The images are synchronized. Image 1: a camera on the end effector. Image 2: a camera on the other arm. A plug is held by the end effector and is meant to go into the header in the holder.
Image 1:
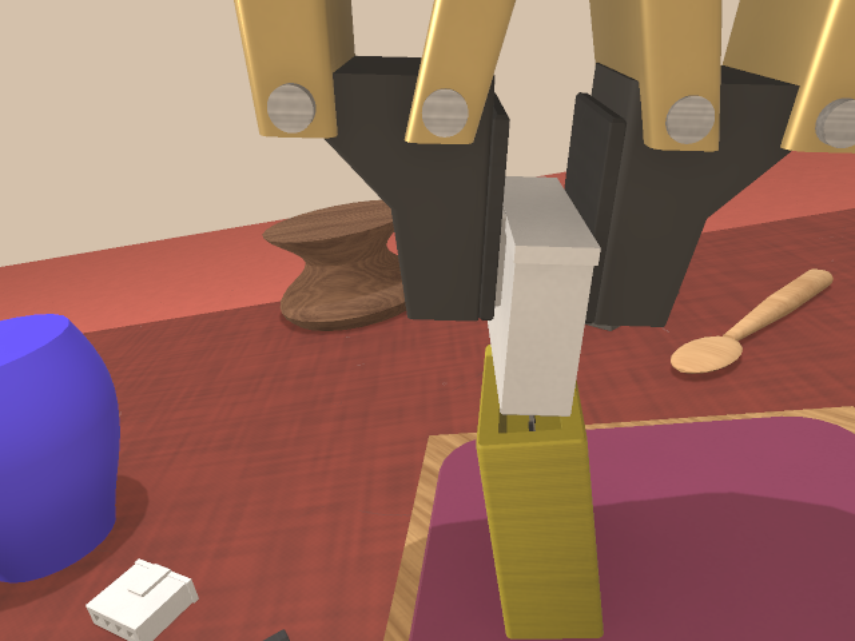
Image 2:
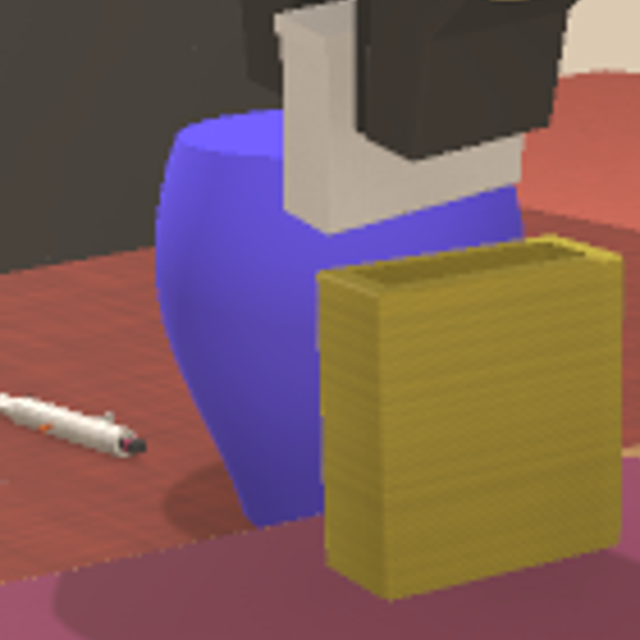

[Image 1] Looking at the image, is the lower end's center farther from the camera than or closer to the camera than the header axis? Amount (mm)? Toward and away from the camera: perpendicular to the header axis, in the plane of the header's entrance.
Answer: 8.9 mm closer
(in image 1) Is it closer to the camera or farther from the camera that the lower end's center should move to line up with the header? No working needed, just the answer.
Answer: Farther
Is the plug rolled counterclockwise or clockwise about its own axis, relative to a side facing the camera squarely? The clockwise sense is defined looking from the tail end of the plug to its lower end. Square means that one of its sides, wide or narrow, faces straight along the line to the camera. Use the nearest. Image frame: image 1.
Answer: Counterclockwise
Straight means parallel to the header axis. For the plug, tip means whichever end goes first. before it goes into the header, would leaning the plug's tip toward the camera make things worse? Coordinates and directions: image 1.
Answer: no
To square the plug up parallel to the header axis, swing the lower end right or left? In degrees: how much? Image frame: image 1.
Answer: 11° right
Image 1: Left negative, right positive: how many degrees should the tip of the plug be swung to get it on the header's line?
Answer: 11°
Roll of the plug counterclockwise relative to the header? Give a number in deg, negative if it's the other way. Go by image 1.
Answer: 6
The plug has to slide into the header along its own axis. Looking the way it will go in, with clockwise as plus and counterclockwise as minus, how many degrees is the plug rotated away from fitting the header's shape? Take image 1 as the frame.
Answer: -6°
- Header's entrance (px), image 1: (528, 384)
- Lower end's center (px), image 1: (522, 360)
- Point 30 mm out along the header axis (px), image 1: (506, 198)
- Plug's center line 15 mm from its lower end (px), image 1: (533, 261)
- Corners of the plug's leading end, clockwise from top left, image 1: (486, 315), (539, 317), (570, 418), (500, 415)
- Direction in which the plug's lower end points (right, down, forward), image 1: [-0.02, 0.89, 0.46]
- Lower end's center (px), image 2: (404, 197)
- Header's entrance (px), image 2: (471, 262)
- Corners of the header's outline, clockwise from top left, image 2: (349, 271), (546, 241), (590, 254), (389, 286)
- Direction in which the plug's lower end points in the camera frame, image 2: [-0.02, 0.87, 0.49]
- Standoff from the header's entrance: 8.7 mm
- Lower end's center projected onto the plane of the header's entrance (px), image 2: (405, 273)
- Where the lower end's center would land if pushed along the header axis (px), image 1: (529, 413)
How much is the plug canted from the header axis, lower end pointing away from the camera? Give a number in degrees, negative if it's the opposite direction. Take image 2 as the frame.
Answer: 12
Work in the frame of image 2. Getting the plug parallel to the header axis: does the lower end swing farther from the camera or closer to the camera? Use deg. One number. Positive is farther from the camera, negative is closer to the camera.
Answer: -12
